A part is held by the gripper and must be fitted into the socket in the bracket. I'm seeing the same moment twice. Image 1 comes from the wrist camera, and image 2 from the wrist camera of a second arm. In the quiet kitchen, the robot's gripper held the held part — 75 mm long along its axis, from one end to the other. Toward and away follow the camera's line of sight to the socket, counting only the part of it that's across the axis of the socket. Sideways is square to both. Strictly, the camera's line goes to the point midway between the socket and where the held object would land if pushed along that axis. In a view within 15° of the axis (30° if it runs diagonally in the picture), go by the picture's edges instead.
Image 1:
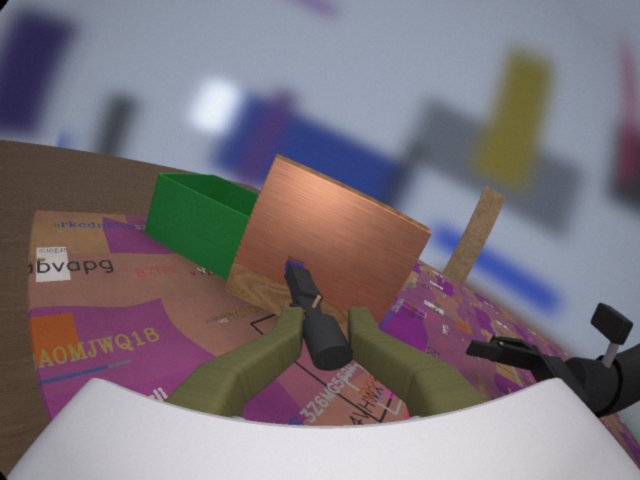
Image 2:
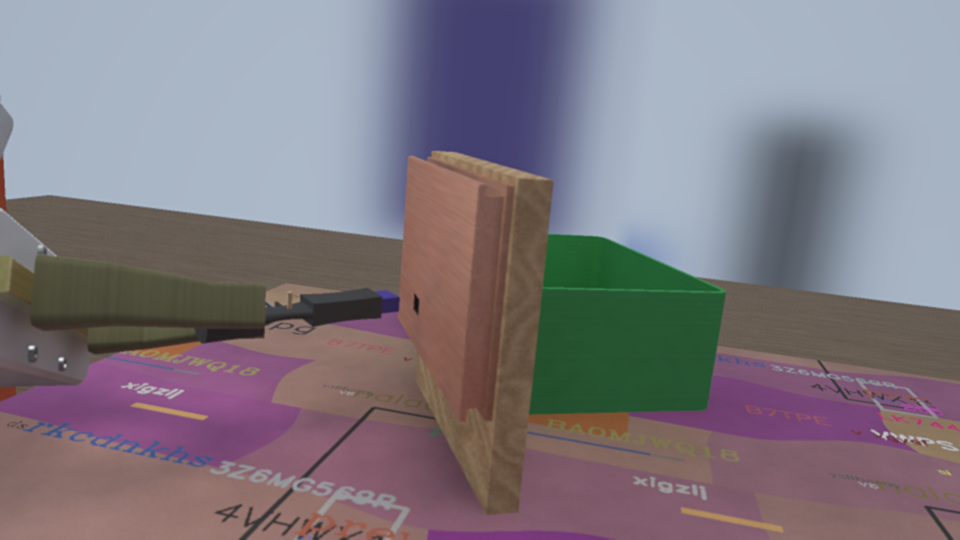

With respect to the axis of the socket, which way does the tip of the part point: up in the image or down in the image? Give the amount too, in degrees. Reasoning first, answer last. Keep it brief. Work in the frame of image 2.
Tip at [393, 300]
30 mm back along its center line: [323, 308]
If it were straight, that would be at [317, 299]
The difference has a component of 8.4 px down in the image
At about 2.62 px/mm, that's 8.4 / 2.62 = 3.2 mm
Its back end leans asin(3.2 / 30) = 6° that way, so its tip points up in the image
=> 6° up

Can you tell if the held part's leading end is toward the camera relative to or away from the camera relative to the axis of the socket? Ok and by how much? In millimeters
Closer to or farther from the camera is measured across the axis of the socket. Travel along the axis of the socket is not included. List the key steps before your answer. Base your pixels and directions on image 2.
Image 2: tip at [393, 300], socket at [416, 304]
Image 1: tip at [293, 266], socket at [294, 263]
Let g be the gap along the axis, d the offset away from image 2's camera, and s the offset downward in image 2
s ≈ -1.4 mm
In image 2 it looks 9.1 mm out along the axis: 0.98 g + 0.2 d = 9.1
In image 1 it looks 0.1 mm across the axis (right is positive): -0.98 d + 0.2 s = 0.1
Solving: g = 9.4 mm, d = -0.4 mm
=> 0.4 mm toward

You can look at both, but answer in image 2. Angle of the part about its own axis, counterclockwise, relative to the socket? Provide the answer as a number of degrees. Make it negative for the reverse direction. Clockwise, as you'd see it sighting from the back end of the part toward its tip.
-2

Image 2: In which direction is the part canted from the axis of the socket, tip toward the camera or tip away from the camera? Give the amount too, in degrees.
19° away

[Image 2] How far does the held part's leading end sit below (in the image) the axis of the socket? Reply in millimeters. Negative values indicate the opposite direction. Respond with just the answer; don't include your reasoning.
-1.4

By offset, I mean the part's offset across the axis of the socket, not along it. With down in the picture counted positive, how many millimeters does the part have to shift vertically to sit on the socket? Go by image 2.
1.4 mm

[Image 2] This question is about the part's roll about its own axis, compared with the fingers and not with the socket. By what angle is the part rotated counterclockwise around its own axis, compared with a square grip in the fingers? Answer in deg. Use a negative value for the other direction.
-29

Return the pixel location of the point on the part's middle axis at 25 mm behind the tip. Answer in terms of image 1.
[302, 288]

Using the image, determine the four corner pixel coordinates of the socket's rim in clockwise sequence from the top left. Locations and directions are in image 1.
[288, 255], [304, 262], [300, 271], [284, 264]

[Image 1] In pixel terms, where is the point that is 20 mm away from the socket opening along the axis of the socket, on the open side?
[290, 274]

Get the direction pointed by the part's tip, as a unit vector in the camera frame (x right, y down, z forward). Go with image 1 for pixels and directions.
[-0.30, -0.38, 0.87]

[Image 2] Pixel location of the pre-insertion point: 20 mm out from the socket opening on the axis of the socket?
[366, 304]

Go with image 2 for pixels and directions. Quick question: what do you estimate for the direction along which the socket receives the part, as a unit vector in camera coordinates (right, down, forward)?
[0.96, 0.02, 0.29]

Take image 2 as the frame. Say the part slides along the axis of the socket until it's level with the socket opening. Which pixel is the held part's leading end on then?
[416, 300]

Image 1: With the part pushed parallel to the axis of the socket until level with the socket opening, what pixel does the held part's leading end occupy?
[295, 261]

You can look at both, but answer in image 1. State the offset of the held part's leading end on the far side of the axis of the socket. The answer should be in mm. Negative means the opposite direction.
-1.5

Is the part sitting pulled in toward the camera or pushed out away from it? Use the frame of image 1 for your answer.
Pulled in toward the camera, 1.5 mm.
